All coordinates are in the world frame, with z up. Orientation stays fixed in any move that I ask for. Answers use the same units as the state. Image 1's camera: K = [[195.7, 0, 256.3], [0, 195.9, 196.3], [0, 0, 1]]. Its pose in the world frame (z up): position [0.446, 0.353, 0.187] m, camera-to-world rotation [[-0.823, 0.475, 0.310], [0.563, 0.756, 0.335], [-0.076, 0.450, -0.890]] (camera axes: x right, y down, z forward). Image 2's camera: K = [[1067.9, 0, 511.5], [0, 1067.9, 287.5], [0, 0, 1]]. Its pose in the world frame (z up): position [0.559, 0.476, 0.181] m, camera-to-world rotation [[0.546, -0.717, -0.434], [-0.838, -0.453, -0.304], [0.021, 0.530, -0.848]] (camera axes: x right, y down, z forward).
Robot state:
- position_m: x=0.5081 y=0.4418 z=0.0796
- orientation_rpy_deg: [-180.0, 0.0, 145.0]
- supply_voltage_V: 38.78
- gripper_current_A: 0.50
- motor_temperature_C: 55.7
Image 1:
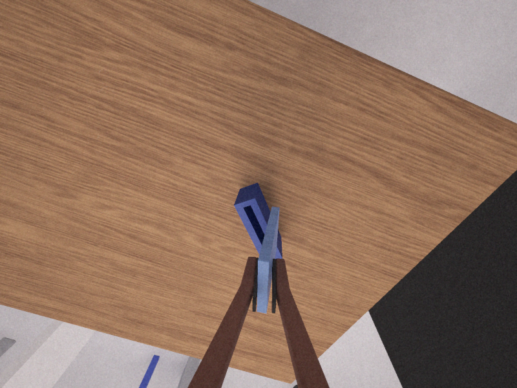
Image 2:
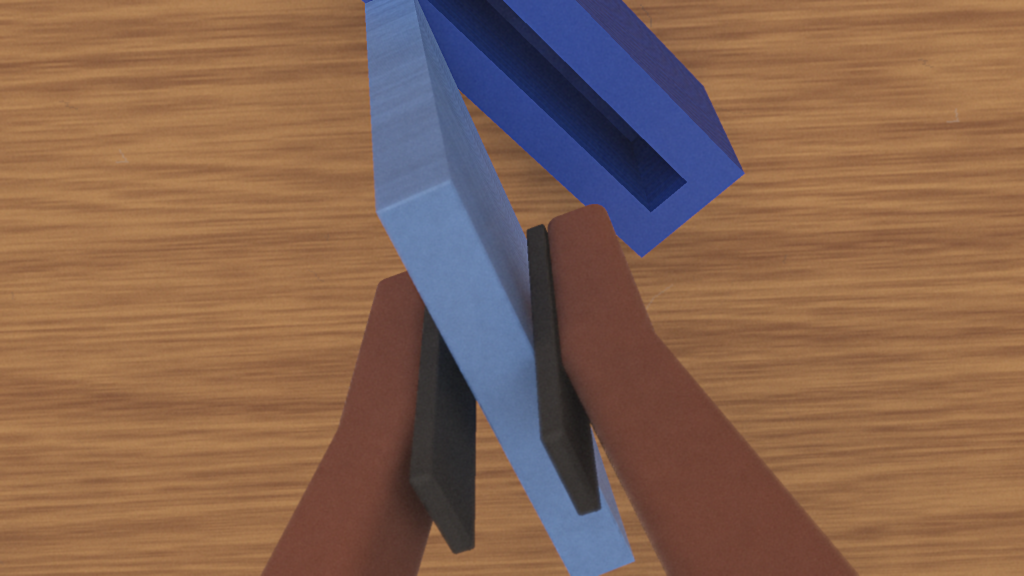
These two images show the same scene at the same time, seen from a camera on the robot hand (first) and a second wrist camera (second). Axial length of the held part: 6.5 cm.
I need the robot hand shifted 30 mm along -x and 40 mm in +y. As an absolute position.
x=0.4781 y=0.4818 z=0.0796
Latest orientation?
[-180.0, 0.0, 145.0]
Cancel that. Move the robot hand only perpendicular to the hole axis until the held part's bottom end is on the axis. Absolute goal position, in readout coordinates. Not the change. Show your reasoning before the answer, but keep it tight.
Now at x=0.5081 y=0.4418 z=0.0796
Move by x=0.0138 y=-0.0088 z=0.0000
x: 0.5081 + 0.0138 = 0.5219
y: 0.4418 - 0.0088 = 0.4330
z: 0.0796 + 0.0000 = 0.0796
Answer: x=0.5219 y=0.4330 z=0.0796
